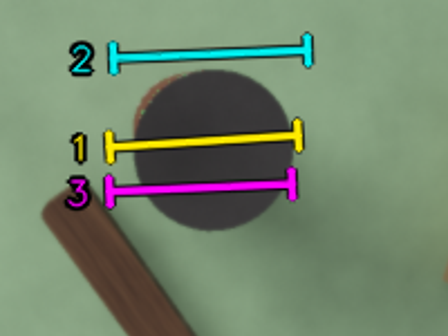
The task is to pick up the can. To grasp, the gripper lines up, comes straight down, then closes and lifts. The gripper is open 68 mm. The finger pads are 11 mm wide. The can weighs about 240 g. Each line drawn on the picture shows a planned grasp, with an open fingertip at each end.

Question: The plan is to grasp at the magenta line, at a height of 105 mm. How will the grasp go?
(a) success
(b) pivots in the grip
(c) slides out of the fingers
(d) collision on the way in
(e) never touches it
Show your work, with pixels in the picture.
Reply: Open fingertips: (109, 191) and (292, 183)
Way in: clear.
The fingers overlap it by 29 mm from their tips.
Width at the pads: 48 mm
Once gripped, the pads press on it about 15° from head-on.
Weight: about 240 g
Center of mass: (197, 137), 16 mm horizontally from the middle of where it's gripped
The pads can hold that.
Answer: a
